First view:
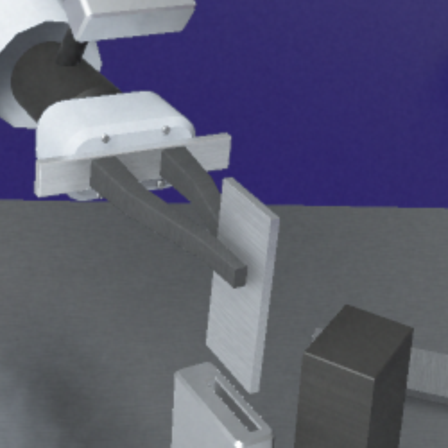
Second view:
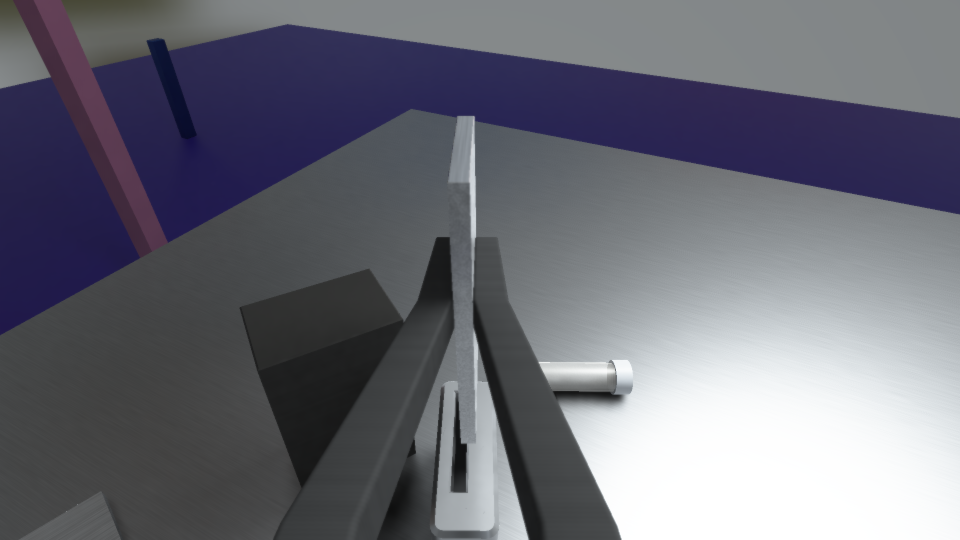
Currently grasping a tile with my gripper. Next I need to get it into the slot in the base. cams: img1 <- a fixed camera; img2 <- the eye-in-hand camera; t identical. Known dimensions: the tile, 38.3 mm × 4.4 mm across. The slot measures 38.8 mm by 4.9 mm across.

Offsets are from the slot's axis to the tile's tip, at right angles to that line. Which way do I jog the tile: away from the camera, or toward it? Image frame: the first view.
away
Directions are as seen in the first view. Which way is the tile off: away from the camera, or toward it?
toward
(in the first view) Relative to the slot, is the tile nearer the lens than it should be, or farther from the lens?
Nearer
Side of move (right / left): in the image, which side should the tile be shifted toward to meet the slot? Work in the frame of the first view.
Right
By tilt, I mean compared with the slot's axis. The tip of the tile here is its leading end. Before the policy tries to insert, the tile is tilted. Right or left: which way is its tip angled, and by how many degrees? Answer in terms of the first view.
Left, 2 degrees
